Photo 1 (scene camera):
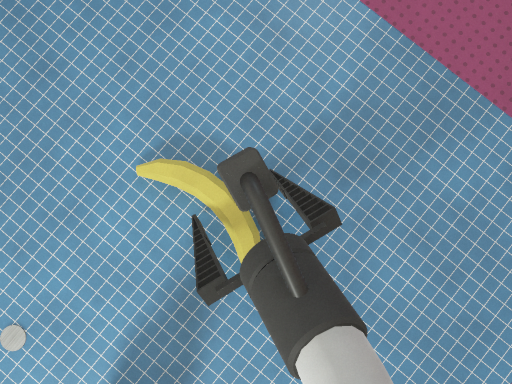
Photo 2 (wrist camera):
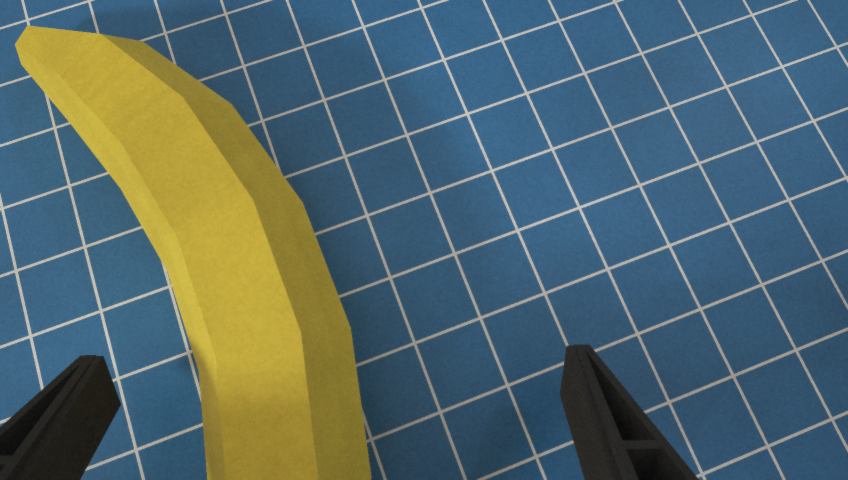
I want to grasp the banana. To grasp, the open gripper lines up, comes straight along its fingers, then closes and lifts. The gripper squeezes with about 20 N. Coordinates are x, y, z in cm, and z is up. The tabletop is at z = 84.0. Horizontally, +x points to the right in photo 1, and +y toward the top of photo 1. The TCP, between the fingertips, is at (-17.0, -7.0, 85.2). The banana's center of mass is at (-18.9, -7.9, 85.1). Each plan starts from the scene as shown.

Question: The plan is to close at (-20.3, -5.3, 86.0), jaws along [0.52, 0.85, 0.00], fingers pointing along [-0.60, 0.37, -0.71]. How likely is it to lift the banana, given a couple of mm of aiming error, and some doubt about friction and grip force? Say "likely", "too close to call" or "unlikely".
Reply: too close to call

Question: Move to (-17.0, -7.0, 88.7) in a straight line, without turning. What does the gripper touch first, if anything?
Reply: Nothing

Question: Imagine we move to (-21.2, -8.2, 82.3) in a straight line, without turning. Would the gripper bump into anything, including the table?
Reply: Yes.

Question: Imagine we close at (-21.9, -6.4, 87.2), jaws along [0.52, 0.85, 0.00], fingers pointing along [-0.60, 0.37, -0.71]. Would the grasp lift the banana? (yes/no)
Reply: no

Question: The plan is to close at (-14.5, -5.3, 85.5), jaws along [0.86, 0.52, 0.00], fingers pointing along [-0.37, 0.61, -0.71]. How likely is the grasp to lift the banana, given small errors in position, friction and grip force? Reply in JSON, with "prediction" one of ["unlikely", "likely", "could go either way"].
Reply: {"prediction": "unlikely"}

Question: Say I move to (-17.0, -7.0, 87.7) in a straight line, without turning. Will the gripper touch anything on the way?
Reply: No

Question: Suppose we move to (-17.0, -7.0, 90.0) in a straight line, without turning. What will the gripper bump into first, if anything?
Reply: Nothing
